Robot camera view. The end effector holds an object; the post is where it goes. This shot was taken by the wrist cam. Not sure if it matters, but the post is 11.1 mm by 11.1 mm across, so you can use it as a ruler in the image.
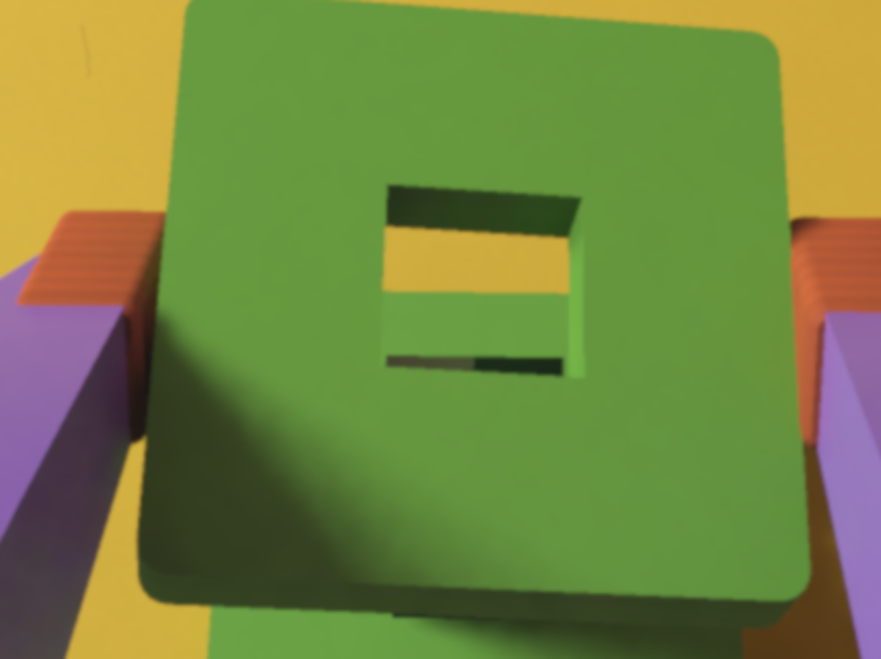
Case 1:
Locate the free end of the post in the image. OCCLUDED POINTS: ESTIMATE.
[472, 441]
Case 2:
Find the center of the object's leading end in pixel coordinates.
[473, 319]
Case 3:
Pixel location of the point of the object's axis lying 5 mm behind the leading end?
[482, 283]
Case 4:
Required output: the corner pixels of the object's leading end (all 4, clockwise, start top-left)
[186, 34], [758, 77], [788, 631], [134, 605]
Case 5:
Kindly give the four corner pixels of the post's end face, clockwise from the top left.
[385, 355], [563, 357], [562, 531], [378, 529]
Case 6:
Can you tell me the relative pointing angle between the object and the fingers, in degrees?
49°
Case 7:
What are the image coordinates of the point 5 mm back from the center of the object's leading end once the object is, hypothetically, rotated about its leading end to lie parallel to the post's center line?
[471, 288]
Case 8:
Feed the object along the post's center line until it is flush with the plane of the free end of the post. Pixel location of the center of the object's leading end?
[474, 353]
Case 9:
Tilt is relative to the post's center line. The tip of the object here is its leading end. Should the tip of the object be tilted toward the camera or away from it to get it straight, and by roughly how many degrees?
Away from the camera, 3°
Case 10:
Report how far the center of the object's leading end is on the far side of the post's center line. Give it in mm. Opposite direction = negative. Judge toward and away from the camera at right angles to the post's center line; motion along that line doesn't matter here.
6
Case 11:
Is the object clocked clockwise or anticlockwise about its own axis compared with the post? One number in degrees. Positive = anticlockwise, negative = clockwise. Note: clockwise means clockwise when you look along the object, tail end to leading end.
0
